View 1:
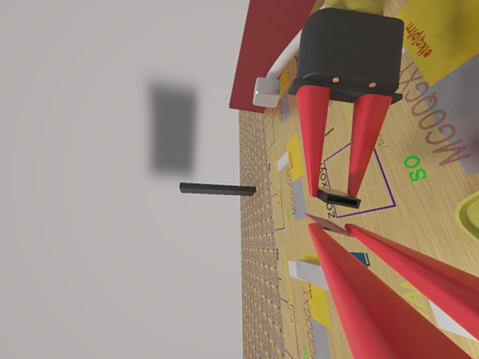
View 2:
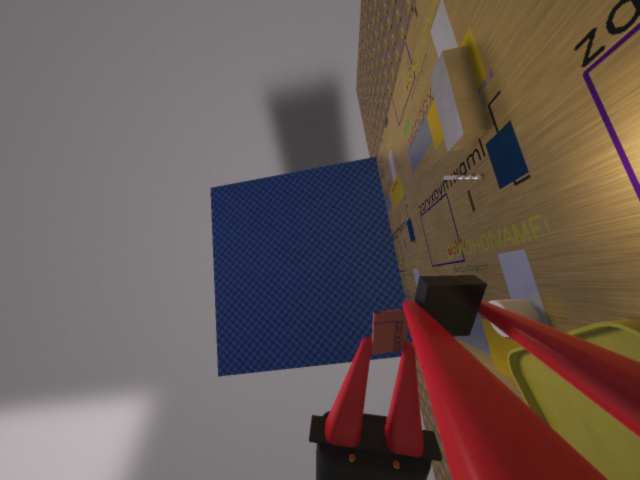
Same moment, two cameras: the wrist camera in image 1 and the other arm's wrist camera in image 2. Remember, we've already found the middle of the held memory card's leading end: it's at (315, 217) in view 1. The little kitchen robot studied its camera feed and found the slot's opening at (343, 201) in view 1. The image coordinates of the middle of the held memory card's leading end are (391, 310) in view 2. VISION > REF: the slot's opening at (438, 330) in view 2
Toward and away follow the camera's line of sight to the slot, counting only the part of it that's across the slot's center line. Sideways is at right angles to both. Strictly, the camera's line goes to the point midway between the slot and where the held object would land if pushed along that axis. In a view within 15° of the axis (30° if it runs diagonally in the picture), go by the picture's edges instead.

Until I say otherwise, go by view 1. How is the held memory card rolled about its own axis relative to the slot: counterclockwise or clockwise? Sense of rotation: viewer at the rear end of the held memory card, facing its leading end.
Clockwise
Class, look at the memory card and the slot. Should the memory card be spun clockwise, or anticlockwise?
anticlockwise
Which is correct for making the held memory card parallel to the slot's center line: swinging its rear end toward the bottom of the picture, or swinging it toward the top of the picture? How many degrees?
Down, 5.8°
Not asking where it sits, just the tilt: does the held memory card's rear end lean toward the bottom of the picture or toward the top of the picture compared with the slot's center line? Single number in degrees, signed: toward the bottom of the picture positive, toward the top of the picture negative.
-5.8
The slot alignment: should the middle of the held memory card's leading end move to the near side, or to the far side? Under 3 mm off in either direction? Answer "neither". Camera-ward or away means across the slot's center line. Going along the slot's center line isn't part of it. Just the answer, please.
Far side
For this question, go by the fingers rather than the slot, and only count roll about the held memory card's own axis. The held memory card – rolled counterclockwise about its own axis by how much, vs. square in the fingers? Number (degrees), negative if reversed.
-15.9
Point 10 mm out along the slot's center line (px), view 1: (350, 204)
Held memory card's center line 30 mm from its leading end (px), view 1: (337, 231)
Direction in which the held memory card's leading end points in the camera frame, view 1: [-0.05, -0.10, 0.99]
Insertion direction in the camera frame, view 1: [0.00, -0.18, 0.98]
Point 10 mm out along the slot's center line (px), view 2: (434, 344)
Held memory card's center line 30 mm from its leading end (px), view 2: (388, 349)
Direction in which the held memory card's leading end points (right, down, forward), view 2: [-0.03, -0.96, -0.28]
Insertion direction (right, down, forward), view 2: [0.02, -0.93, -0.37]
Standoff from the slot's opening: 1 mm
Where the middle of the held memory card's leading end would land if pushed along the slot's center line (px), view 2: (391, 310)
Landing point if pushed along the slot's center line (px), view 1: (314, 216)
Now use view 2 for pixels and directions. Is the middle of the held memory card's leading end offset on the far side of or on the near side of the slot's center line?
Far side
